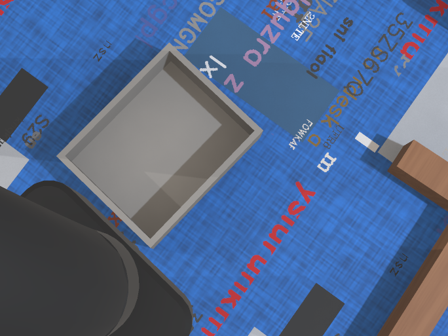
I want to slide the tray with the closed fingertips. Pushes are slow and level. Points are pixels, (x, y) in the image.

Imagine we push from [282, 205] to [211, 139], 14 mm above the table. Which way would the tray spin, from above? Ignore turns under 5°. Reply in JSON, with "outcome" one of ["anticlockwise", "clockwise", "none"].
{"outcome": "anticlockwise"}
